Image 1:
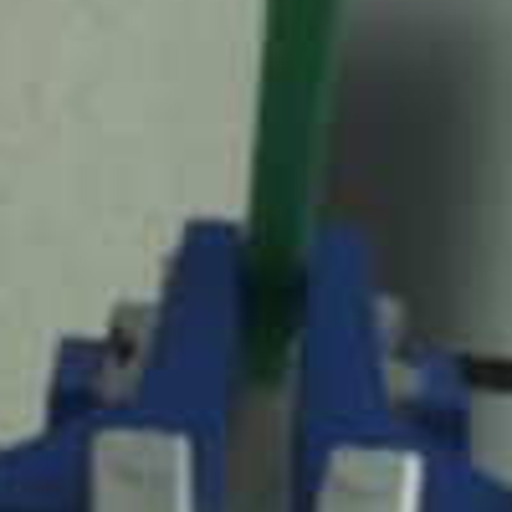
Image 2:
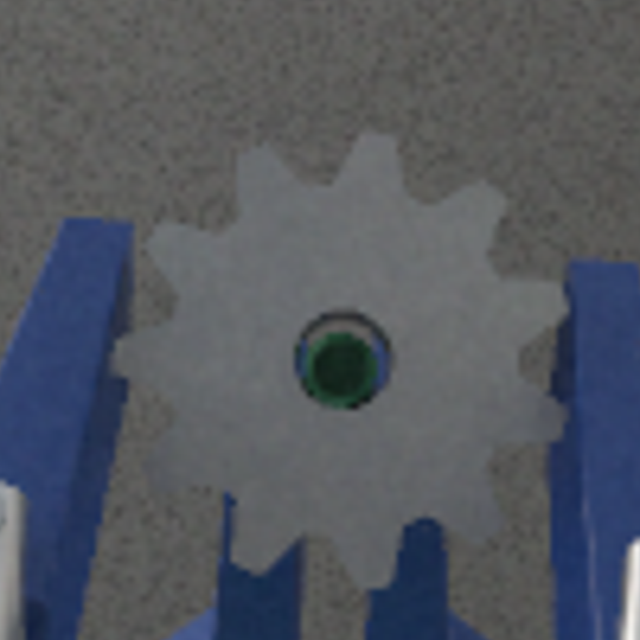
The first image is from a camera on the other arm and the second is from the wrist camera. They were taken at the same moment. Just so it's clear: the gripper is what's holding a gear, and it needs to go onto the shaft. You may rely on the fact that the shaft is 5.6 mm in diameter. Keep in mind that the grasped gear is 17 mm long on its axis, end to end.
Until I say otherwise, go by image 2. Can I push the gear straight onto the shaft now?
Yes. It's lined up and straight, so guide it straight on.
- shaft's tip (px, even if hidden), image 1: (262, 365)
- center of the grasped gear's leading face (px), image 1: (260, 364)
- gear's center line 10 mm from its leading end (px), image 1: (255, 414)
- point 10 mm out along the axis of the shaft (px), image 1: (256, 416)
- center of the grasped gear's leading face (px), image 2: (342, 365)
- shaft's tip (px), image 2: (339, 368)
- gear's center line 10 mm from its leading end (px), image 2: (343, 362)
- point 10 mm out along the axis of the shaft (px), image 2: (340, 365)
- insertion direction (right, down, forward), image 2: [-0.02, 0.13, 0.99]
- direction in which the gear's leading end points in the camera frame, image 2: [-0.02, 0.13, 0.99]
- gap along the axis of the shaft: 0.000 m
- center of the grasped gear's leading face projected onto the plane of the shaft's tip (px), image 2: (342, 365)
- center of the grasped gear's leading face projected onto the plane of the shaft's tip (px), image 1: (260, 363)

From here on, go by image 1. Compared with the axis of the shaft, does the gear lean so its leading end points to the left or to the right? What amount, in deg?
0°

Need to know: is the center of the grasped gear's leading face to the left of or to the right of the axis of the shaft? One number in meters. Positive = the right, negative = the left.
0.000

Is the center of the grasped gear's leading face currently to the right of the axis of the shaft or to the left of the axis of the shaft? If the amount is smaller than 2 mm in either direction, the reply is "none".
none
